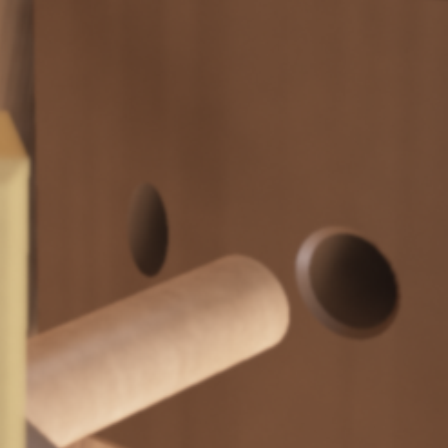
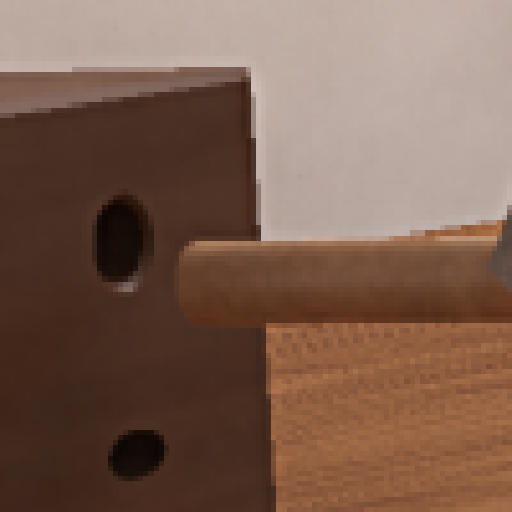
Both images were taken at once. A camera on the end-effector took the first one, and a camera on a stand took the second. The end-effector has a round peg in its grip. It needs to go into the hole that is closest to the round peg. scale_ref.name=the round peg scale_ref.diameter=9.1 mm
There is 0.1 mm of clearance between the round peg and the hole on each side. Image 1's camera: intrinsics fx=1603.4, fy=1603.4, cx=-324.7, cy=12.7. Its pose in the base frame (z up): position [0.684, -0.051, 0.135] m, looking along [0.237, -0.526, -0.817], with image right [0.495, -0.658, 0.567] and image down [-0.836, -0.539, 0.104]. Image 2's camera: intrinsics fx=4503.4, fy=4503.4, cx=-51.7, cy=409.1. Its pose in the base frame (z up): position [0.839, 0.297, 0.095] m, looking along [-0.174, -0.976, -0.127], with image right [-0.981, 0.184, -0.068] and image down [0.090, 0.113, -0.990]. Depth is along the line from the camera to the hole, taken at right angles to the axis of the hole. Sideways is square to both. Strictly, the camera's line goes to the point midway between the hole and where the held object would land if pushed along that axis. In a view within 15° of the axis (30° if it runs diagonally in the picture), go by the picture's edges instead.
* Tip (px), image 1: (246, 301)
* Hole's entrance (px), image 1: (346, 282)
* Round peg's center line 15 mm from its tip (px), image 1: (144, 347)
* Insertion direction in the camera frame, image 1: [0.82, -0.13, 0.55]
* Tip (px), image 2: (198, 282)
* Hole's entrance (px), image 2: (123, 242)
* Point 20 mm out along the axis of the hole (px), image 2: (272, 243)
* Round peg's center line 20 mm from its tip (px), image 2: (354, 281)
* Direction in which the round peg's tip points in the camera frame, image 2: [-0.80, -0.01, 0.60]
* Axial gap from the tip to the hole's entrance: 9.3 mm
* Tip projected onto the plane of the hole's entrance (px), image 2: (130, 282)
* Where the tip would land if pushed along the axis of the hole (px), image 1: (305, 279)
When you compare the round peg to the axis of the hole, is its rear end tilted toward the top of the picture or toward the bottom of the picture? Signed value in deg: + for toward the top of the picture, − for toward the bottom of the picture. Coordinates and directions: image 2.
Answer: 1
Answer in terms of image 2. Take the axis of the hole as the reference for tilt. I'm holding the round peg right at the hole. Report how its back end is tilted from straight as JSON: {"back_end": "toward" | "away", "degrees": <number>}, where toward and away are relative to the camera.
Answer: {"back_end": "away", "degrees": 2}
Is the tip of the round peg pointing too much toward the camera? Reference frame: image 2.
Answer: Yes
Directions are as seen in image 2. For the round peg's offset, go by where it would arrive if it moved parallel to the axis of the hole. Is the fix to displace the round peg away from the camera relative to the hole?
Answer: No
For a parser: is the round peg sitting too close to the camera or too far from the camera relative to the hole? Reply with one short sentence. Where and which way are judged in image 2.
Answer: It is too far from the camera.
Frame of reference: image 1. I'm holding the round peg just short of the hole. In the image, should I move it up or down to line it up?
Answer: down
